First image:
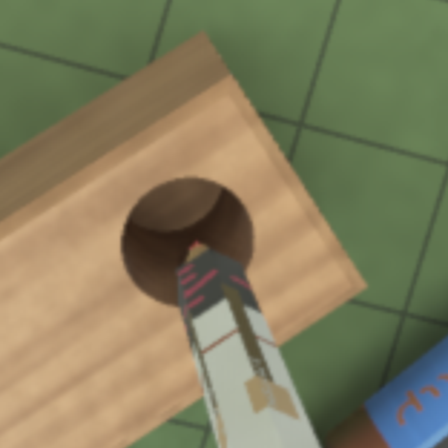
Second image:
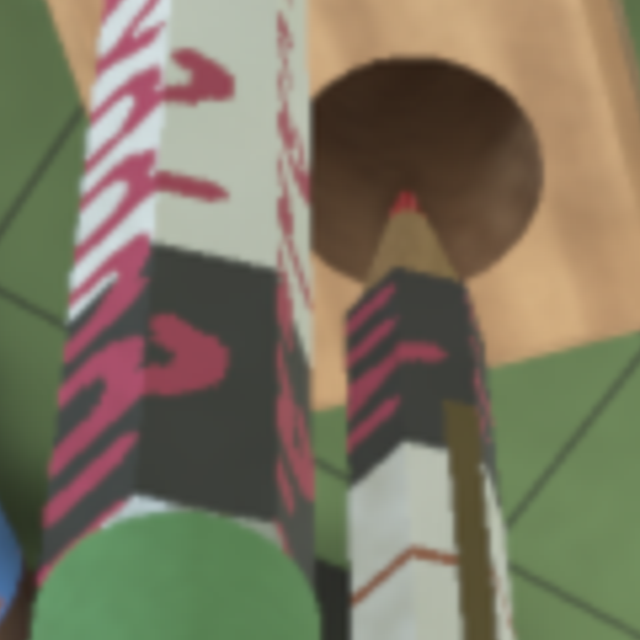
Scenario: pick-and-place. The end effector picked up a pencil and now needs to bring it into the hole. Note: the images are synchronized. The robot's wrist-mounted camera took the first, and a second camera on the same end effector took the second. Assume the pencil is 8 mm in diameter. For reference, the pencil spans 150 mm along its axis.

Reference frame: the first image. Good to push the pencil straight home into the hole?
Yes. It's lined up and straight, so slide it straight in.
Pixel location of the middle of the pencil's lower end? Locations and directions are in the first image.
(196, 246)
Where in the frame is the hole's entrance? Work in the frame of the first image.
(188, 242)
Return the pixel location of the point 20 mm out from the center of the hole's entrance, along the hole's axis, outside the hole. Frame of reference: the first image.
(204, 291)
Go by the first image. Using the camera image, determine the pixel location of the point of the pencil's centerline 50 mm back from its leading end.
(247, 392)
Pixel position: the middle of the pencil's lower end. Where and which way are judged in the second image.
(406, 198)
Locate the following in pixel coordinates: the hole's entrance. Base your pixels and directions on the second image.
(412, 176)
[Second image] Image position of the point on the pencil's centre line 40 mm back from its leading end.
(430, 572)
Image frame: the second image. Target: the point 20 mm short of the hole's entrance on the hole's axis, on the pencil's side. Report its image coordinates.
(423, 341)
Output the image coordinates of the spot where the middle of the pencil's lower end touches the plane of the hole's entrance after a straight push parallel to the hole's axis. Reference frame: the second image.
(405, 188)
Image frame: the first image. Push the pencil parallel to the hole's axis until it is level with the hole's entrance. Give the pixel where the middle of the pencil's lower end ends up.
(195, 243)
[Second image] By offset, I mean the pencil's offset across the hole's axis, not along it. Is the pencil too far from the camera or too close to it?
Too far from the camera, by 0.8 mm.
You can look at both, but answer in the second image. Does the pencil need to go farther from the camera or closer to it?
Closer to the camera, by 0.8 mm.
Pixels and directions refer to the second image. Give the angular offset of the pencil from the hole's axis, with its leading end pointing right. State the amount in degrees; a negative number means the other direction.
0
